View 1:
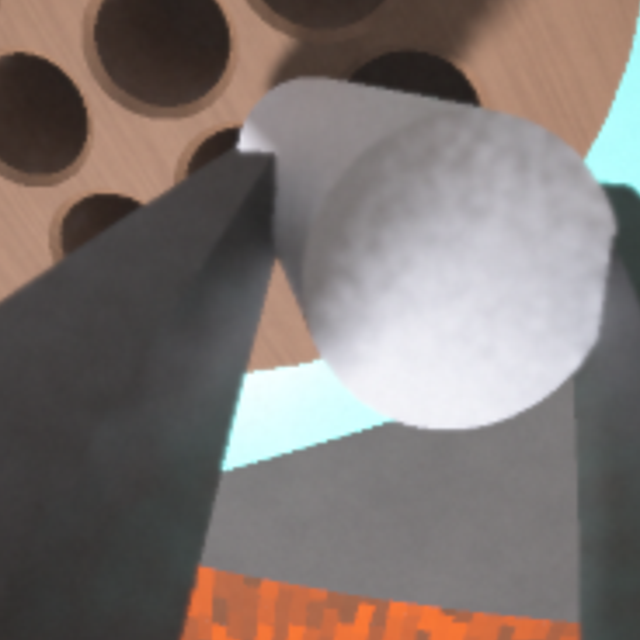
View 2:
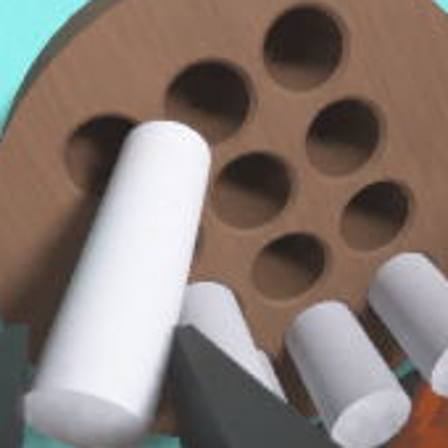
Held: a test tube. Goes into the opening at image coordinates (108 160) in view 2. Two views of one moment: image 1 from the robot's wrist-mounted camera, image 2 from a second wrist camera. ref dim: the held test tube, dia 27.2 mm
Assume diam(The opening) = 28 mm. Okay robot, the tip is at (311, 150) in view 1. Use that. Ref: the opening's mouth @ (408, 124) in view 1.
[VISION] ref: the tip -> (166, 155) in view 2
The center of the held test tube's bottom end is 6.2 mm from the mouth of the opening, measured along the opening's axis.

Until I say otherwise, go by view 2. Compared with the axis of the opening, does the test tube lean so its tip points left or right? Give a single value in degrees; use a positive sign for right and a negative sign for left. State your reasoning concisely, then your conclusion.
Tip at (166, 155)
50 mm back along its center line: (131, 276)
If it were straight, that would be at (196, 229)
The difference has a component of 74.9 px left
At about 4.17 px/mm, that's 74.9 / 4.17 = 18.0 mm
Its back end leans asin(18.0 / 50) = 21° that way, so its tip points right
Answer: 21
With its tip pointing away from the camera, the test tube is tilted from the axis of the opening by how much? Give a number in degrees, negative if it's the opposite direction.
-13
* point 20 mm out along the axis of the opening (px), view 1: (401, 169)
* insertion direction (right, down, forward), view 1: [0.10, -0.46, 0.88]
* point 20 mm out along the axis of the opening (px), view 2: (112, 185)
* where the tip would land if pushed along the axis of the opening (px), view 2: (163, 147)
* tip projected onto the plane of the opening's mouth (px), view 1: (317, 137)
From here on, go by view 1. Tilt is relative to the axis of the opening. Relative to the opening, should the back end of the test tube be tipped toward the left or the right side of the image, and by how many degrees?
Toward the left side, 12 degrees
